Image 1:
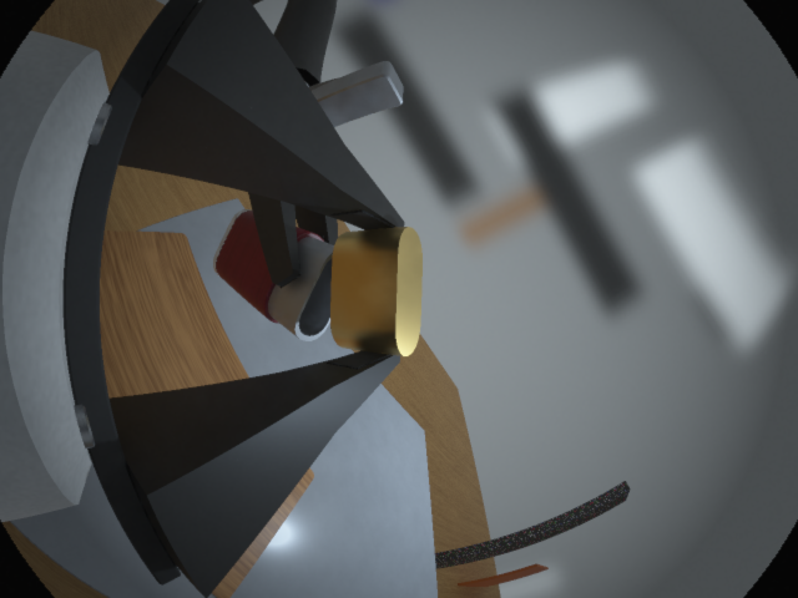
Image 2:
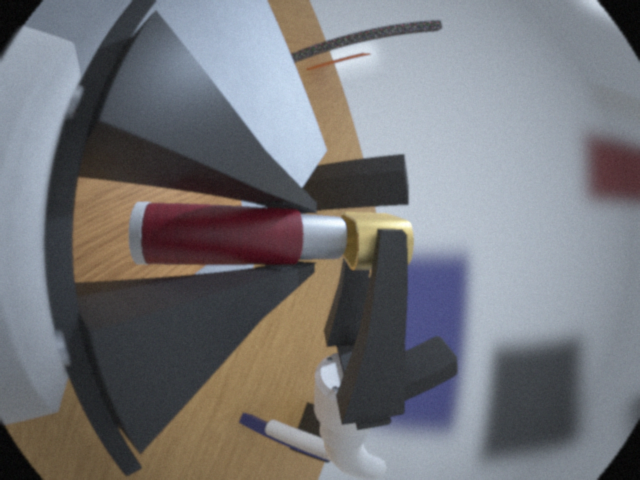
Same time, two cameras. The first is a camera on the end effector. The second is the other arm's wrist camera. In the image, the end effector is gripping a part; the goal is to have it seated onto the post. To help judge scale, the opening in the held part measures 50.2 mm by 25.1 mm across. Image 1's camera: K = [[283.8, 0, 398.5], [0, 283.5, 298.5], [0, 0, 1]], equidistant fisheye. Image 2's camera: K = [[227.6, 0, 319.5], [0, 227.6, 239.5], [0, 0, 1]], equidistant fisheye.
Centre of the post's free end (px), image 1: (325, 296)
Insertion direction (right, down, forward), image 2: [-0.89, -0.02, -0.45]

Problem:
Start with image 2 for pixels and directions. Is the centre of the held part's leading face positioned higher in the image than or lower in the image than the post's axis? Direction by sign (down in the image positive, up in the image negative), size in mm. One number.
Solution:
0
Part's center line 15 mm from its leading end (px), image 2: (370, 238)

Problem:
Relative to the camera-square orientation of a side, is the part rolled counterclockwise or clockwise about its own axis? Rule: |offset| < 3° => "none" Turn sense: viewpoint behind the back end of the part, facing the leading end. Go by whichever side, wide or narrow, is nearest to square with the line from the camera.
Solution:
Counterclockwise

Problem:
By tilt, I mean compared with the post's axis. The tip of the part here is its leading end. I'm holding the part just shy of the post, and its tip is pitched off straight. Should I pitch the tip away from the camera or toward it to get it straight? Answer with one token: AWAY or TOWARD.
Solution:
TOWARD

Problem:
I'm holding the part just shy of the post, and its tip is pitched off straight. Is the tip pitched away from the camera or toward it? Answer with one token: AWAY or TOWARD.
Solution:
AWAY
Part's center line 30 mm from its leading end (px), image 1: (410, 291)
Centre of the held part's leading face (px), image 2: (346, 238)

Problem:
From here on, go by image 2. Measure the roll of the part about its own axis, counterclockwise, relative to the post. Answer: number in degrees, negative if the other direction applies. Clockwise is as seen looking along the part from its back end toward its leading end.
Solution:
13

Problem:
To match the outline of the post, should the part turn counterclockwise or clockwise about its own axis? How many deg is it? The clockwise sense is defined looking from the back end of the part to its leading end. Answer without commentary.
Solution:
Clockwise, 13°
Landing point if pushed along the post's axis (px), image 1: (333, 281)

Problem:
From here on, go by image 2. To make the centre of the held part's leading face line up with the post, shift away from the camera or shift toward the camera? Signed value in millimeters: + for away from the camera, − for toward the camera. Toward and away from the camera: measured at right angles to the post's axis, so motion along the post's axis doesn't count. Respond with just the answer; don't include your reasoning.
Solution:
8

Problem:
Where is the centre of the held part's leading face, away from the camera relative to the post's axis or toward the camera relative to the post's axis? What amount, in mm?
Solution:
Toward, 8 mm
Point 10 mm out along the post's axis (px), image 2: (338, 238)
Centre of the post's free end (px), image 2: (324, 238)
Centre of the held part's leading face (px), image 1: (349, 290)
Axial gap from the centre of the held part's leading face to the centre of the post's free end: 11 mm
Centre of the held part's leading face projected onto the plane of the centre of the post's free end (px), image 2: (331, 237)
